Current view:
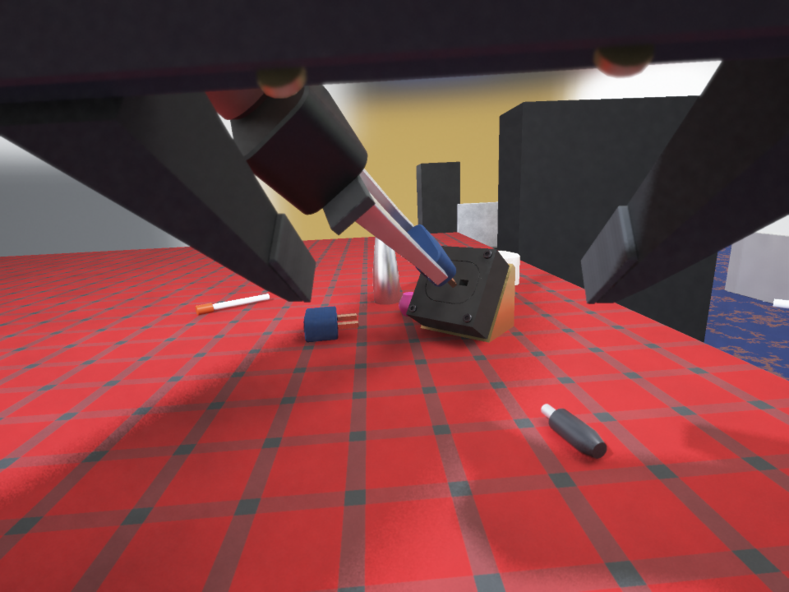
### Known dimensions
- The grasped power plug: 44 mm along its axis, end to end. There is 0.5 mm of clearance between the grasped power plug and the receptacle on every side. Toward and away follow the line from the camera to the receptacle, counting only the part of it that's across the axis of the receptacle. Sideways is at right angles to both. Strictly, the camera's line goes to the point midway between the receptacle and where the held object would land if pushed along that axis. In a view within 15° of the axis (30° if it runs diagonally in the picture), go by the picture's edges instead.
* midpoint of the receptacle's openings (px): [451, 281]
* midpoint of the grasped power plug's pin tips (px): [447, 274]
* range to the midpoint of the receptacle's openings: 32.2 cm
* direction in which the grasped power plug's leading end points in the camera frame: [0.55, 0.42, 0.72]
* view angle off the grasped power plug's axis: 41 degrees
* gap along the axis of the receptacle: 3.5 mm
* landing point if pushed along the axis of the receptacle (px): [449, 276]
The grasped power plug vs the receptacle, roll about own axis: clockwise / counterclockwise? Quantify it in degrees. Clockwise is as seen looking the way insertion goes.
clockwise, 41 degrees
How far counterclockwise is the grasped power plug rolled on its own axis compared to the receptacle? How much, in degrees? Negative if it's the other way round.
-41
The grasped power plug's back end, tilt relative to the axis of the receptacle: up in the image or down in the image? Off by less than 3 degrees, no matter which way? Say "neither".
neither
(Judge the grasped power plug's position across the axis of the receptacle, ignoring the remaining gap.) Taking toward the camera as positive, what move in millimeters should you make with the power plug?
4.3 mm
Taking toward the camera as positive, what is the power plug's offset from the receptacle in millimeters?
-4.3 mm
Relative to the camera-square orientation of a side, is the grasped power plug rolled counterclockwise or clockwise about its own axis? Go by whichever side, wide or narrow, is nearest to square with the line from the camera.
clockwise
